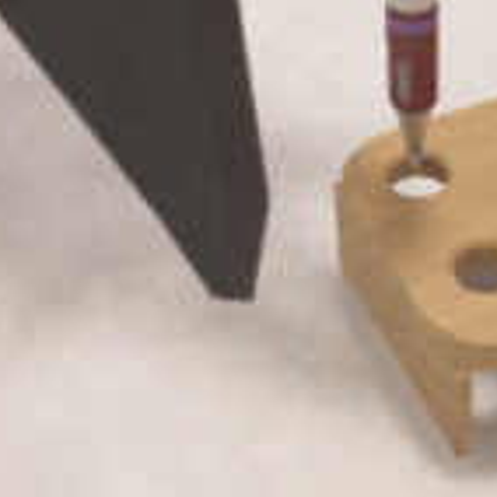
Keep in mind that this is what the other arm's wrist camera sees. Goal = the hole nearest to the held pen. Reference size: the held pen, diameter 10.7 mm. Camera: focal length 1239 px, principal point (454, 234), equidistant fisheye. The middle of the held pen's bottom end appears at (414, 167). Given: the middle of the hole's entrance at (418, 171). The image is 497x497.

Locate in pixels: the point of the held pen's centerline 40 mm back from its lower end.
(412, 32)
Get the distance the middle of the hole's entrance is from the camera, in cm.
27.4 cm
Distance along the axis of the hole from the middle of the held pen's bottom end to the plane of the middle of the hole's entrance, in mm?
0 mm
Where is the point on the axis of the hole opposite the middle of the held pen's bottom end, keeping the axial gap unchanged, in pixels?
(418, 170)
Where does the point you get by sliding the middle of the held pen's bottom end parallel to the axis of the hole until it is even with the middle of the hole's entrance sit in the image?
(414, 168)
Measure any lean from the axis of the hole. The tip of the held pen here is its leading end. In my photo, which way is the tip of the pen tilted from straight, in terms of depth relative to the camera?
Away from the camera
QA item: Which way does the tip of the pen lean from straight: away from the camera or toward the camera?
The tip leans 7.5° away from the camera.
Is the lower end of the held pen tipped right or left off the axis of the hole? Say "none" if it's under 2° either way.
none
